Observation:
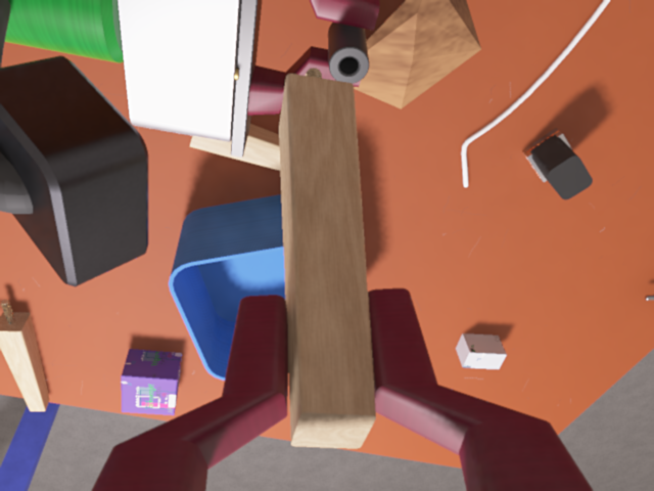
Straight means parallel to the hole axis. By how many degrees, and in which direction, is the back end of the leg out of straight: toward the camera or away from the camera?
3°, toward the camera

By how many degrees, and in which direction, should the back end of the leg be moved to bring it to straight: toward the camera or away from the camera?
3°, away from the camera

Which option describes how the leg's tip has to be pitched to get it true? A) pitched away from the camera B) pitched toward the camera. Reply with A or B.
B

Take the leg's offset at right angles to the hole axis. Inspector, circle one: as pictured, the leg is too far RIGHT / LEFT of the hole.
Left

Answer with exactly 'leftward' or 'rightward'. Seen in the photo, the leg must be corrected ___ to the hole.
rightward

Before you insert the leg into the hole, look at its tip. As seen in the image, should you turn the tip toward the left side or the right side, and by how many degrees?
The right side, 2 degrees

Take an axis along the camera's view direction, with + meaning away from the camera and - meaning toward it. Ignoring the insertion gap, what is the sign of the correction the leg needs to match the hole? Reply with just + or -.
+

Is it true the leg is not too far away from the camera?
Yes
